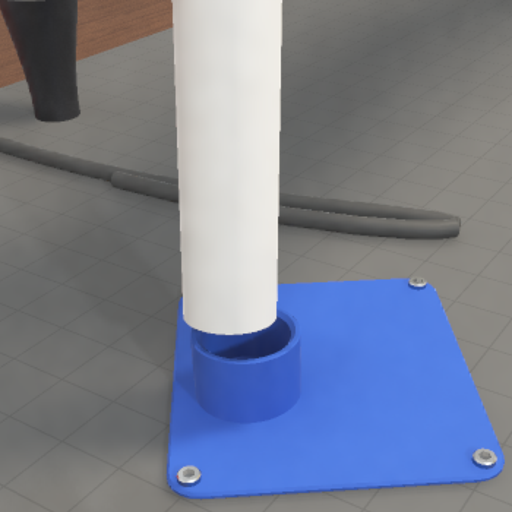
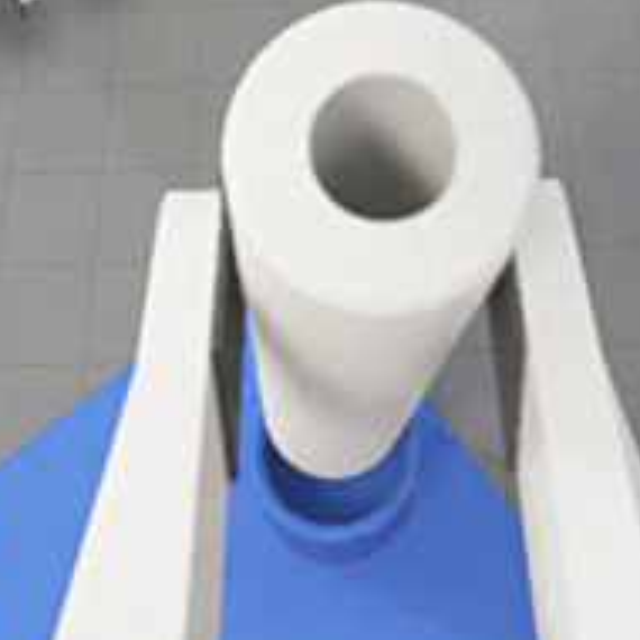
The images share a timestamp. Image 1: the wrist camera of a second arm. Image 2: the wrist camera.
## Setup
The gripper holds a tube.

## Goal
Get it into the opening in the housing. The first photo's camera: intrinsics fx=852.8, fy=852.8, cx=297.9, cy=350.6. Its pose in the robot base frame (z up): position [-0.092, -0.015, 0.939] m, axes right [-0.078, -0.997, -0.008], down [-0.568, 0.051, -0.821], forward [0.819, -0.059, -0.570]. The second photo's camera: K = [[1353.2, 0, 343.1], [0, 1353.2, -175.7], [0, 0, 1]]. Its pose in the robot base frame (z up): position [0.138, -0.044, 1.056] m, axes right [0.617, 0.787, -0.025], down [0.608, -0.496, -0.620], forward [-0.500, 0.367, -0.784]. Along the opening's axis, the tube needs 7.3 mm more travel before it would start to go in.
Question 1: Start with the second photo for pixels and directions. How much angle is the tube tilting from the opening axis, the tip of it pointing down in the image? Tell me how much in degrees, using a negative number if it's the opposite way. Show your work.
Tip at (334, 399)
50 mm back along its center line: (344, 349)
If it were straight, that would be at (323, 290)
The difference has a component of 57.0 px down in the image
At about 7.78 px/mm, that's 57.0 / 7.78 = 7.3 mm
Its rear end leans asin(7.3 / 50) = 8° that way, so its tip points up in the image
Final answer: -8

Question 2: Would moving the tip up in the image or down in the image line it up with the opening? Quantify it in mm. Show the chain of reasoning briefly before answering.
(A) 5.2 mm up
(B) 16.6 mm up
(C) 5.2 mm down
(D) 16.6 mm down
Tip at (334, 399), opening at (333, 446)
Gap along the axis ≈ 7.3 mm
Pushed straight in, it lands at (336, 412)
Its miss has a component of 34.0 px up in the image
Scale that way ≈ 6.49 px/mm
Offset = 34.0 / 6.49 = 5.2 mm
Final answer: C

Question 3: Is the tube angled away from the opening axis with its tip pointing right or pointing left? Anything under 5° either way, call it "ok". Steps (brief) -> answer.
Tip at (334, 399)
50 mm back along its center line: (344, 349)
If it were straight, that would be at (323, 290)
The difference has a component of 21.3 px right
At about 7.69 px/mm, that's 21.3 / 7.69 = 2.8 mm
Its rear end leans asin(2.8 / 50) = 3° that way, so its tip points left
Final answer: ok
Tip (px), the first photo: (230, 315)
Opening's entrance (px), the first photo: (245, 330)
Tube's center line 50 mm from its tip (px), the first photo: (228, 104)
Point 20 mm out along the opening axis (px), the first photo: (241, 260)
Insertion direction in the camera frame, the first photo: [0.01, 0.82, 0.57]
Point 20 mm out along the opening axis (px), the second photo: (329, 412)
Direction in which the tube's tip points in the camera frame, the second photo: [-0.03, 0.50, 0.87]
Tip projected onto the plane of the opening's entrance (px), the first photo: (231, 339)

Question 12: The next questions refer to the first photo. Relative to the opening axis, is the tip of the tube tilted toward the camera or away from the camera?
Toward

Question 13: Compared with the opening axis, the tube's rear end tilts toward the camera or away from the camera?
Away

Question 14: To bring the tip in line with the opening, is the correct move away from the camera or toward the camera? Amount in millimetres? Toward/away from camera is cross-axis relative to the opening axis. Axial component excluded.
Away, 3.9 mm
